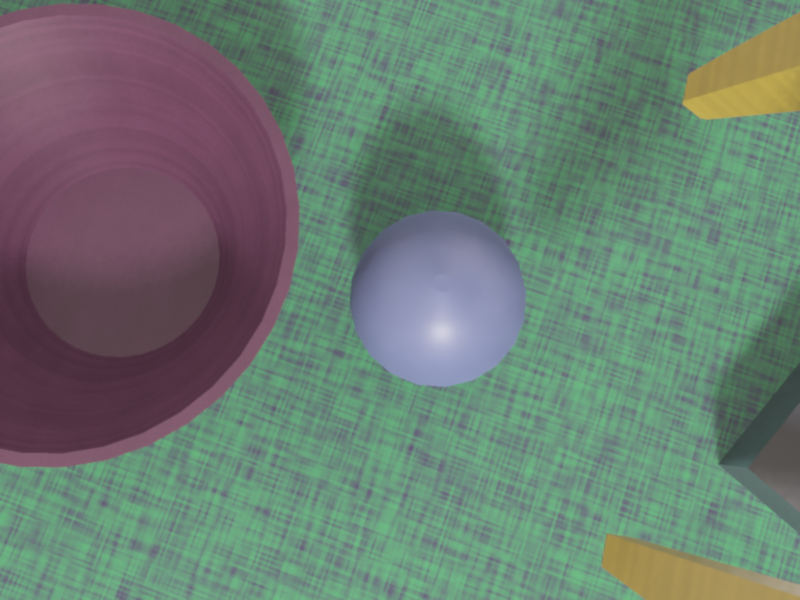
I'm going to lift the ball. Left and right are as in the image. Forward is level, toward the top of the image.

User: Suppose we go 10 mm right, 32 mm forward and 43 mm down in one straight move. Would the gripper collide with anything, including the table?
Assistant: No
